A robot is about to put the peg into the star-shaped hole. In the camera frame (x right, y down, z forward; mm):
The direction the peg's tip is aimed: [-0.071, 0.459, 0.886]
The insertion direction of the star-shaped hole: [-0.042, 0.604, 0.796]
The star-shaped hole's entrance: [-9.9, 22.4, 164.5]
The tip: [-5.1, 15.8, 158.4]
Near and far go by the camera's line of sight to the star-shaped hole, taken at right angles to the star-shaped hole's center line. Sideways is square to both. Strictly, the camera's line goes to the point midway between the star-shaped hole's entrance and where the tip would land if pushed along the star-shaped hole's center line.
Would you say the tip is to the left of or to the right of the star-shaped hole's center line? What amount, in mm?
4.4 mm right
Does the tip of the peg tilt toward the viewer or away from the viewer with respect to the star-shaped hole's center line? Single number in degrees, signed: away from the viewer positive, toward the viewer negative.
10
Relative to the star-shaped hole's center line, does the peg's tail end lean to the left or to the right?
Right
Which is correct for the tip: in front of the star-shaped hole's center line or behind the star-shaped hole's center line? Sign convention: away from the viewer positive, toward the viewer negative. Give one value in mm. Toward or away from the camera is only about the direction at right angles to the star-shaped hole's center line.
1.4
